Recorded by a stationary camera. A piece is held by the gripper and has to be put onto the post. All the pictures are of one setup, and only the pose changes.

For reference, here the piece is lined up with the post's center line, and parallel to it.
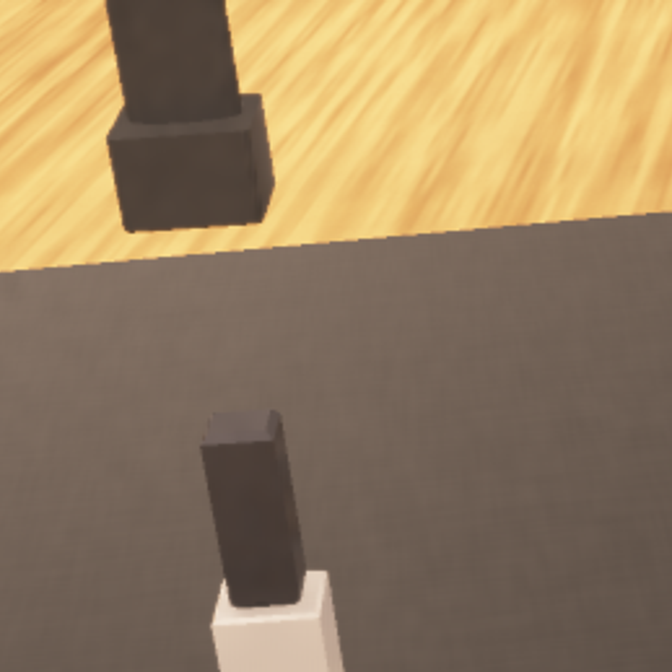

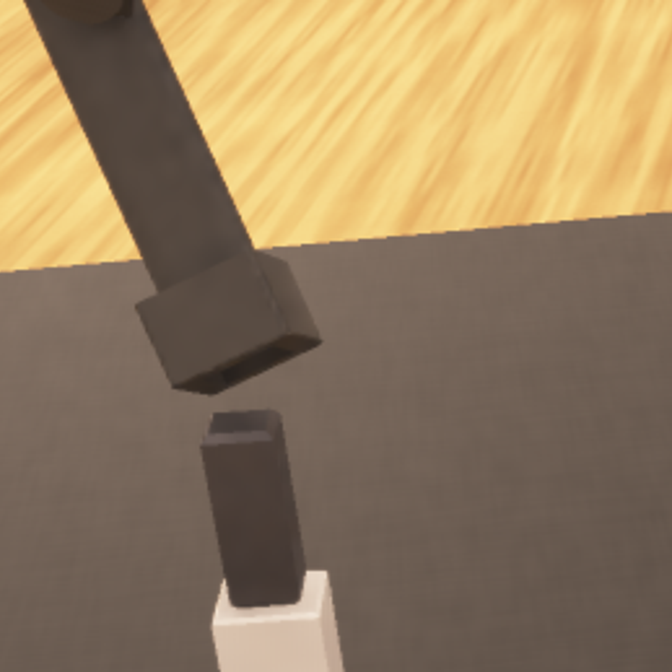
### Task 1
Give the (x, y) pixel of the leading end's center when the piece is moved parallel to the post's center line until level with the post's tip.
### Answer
(259, 420)

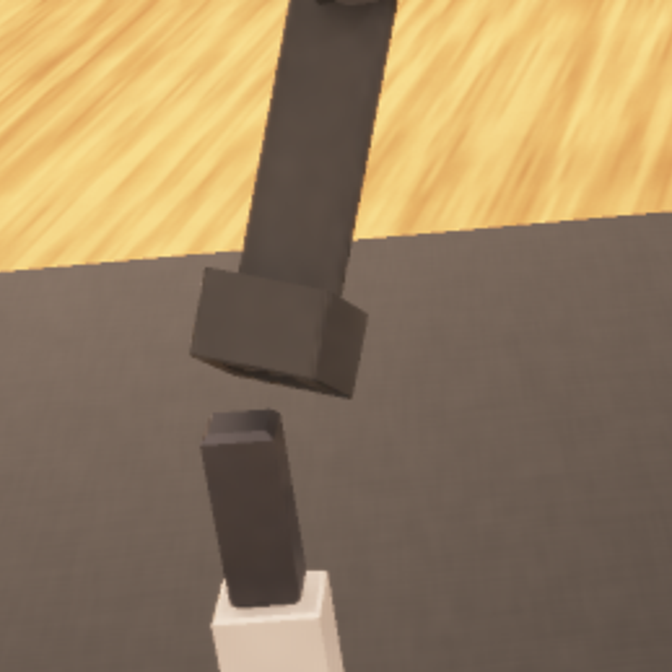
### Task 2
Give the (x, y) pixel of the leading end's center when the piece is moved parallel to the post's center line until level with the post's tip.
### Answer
(278, 418)

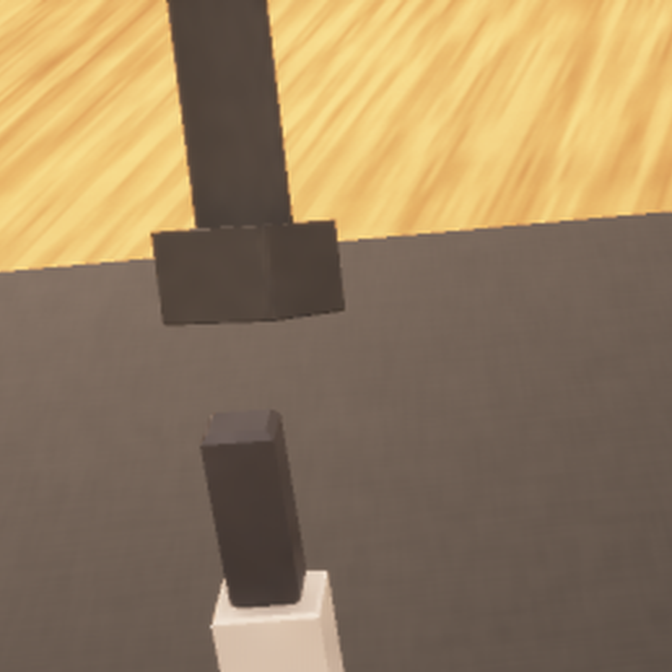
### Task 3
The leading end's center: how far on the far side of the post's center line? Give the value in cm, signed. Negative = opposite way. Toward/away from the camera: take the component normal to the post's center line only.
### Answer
-0.31
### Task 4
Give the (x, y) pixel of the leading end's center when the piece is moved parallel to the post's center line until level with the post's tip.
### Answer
(273, 425)

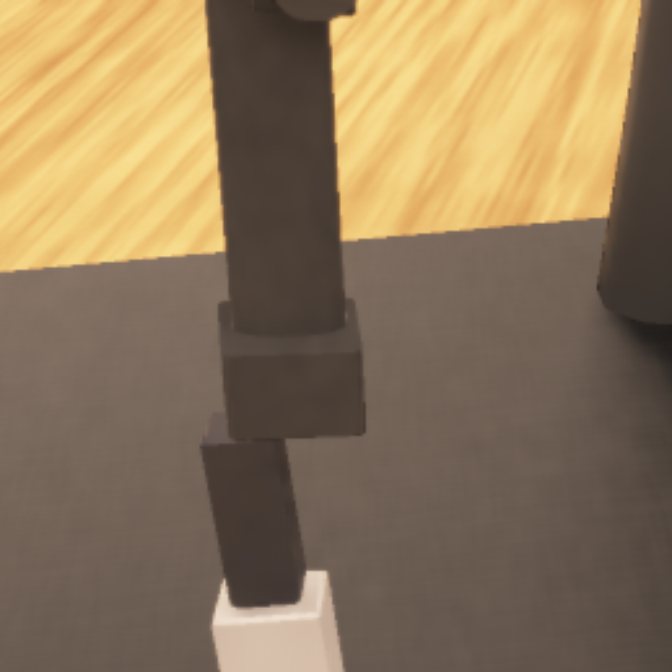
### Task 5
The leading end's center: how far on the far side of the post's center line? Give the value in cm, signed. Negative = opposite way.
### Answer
-0.90
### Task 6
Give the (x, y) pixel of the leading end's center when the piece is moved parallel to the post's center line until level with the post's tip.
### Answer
(299, 438)

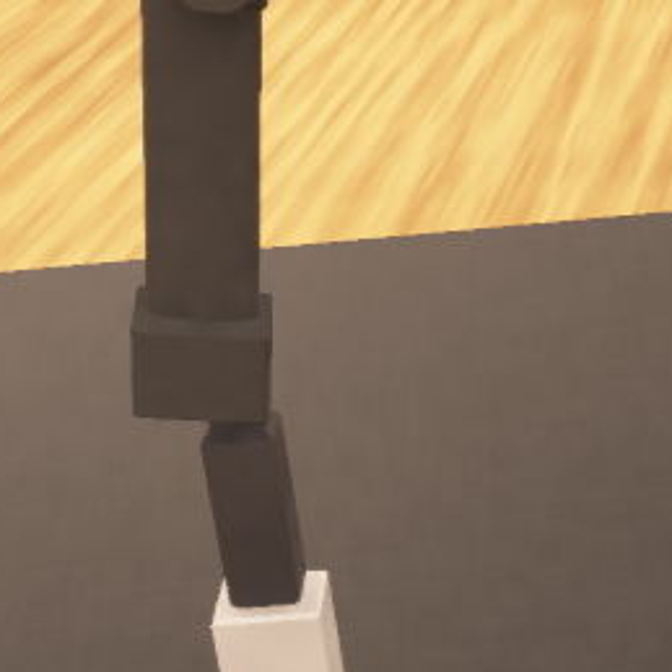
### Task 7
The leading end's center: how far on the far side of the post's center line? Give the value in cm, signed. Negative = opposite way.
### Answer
+0.11
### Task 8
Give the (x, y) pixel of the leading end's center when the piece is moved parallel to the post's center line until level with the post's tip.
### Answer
(208, 422)

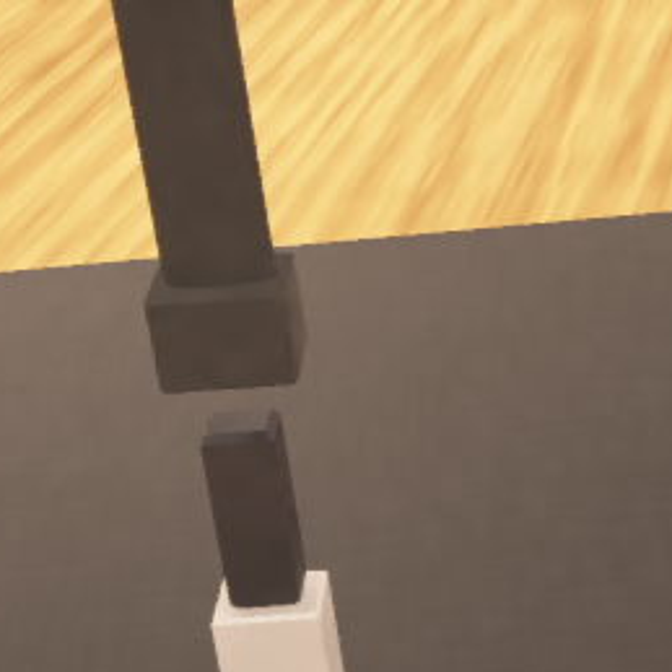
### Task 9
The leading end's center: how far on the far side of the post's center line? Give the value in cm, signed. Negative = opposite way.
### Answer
-0.47
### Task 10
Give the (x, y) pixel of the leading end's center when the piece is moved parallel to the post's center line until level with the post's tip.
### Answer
(247, 433)

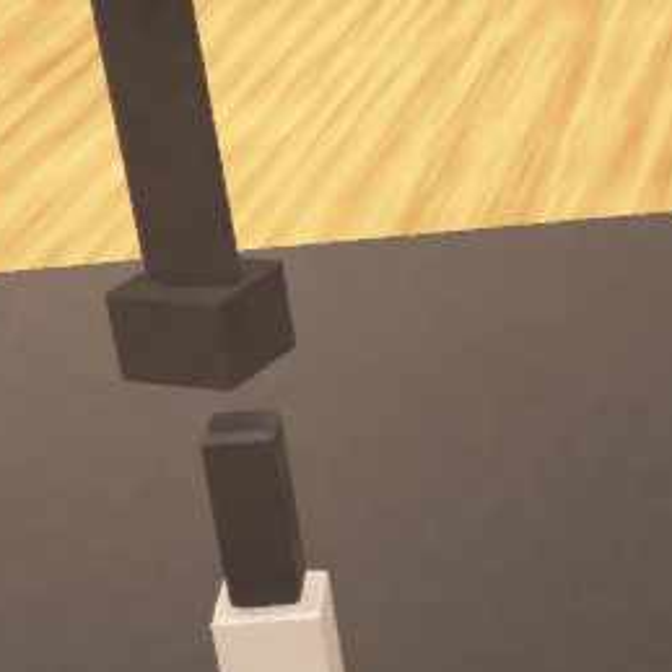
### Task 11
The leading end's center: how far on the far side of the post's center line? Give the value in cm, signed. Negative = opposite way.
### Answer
+0.52
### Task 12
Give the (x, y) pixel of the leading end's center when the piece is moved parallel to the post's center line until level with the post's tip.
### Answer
(218, 410)
